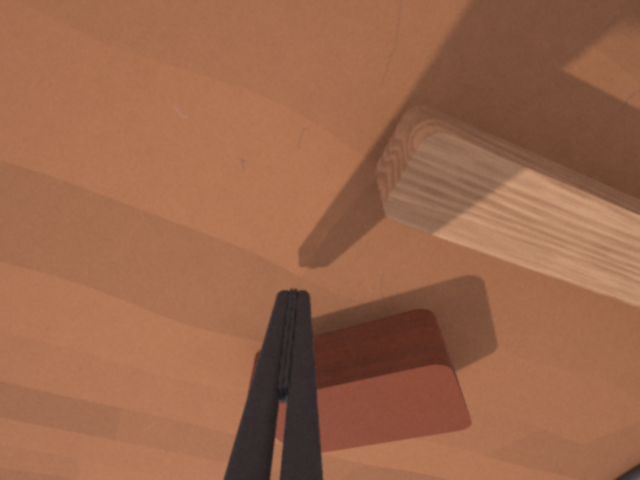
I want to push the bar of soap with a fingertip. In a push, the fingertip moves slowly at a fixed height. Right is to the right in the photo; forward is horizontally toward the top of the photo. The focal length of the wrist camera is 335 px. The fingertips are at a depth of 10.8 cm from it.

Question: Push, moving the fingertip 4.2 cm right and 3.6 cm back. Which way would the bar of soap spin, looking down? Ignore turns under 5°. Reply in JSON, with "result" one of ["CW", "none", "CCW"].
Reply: {"result": "CW"}

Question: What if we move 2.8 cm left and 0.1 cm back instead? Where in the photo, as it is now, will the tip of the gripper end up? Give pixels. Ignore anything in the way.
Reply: (208, 298)

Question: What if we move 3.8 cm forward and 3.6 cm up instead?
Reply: (266, 298)
